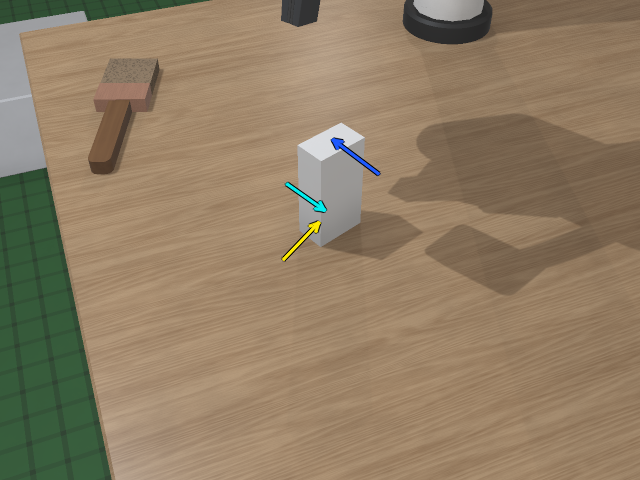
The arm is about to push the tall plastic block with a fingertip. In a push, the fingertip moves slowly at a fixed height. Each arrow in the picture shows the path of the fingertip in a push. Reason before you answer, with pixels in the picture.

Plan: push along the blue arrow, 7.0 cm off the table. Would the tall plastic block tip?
Center of mass: [330, 186]
Path: [378, 173] to [333, 140]
The push is 7.0 cm up, and the edge of the base is 1.2 cm past the center of mass.
Tipping takes table friction over about 0.2, and most tables have more.
Answer: Yes
